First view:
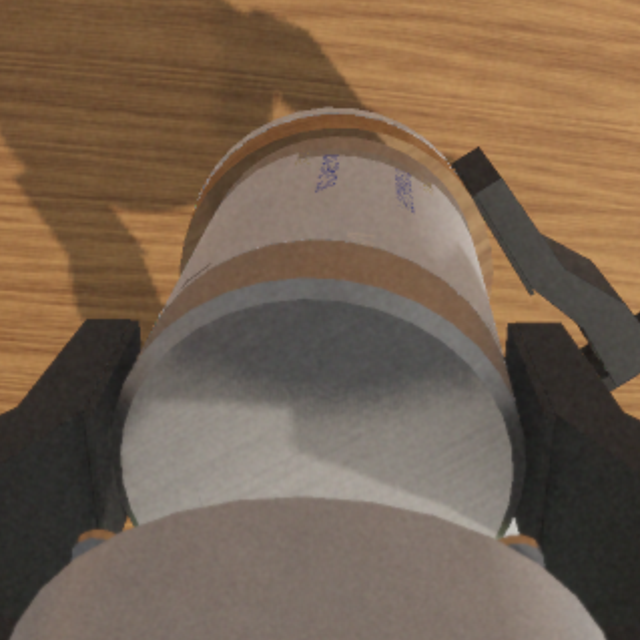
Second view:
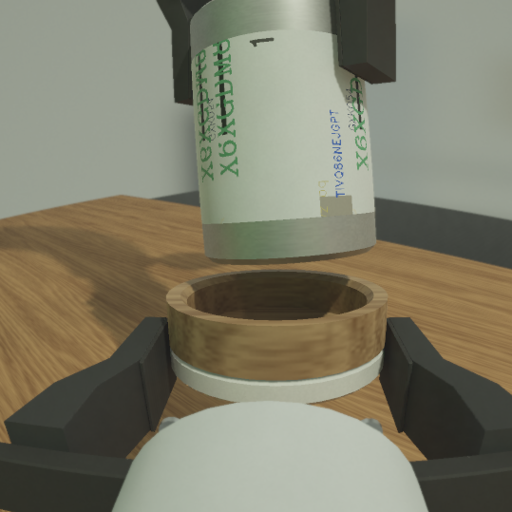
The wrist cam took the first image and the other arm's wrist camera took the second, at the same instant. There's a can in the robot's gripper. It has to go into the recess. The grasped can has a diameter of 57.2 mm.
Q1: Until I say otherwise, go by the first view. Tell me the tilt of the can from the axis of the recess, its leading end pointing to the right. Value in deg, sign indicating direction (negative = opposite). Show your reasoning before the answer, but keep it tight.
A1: Leading end at [339, 265]
50 mm back along its center line: [327, 372]
If it were straight, that would be at [354, 373]
The difference has a component of 26.5 px to the left
At about 6.09 px/mm, that's 26.5 / 6.09 = 4.4 mm
Its tail end leans asin(4.4 / 50) = 5° that way, so its leading end points to the right
=> 5
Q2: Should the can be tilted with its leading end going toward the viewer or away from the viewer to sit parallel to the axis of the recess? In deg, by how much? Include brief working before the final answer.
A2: If it were straight, the can would be seen about 21° from end-on
It's seen about 21° from end-on
Its tail end leans 21 - 21 = 0°
=> 0 deg
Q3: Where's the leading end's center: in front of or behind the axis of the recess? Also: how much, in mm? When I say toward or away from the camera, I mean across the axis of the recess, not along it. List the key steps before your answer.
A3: The first view: leading end at [339, 265], recess at [337, 282]
The second view: leading end at [290, 252], recess at [277, 290]
Let g be the gap along the axis, d the offset away from the first view's camera, and s the offset to the right in the first view
s ≈ 1.0 mm
In the first view it looks -3.5 mm out along the axis: 0.37 g + 0.93 d - 0.01 s = -3.5
In the second view it looks 12.7 mm out along the axis: 0.97 g - 0.22 d - 0.11 s = 12.7
Solving: g = 11.3 mm, d = -8.3 mm
=> 8.3 mm in front
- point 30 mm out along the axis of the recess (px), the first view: [344, 339]
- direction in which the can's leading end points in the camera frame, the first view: [0.04, -0.35, 0.93]
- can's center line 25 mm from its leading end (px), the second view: [285, 178]
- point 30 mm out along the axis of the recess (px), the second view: [276, 198]
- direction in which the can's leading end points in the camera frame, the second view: [0.07, 0.98, 0.18]
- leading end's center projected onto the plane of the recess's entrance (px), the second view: [290, 285]
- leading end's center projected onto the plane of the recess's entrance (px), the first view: [337, 248]
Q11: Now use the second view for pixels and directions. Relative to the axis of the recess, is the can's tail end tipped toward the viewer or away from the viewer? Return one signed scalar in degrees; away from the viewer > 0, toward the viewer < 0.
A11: 3
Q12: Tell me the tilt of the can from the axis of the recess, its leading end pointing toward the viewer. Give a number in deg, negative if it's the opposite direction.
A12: 3
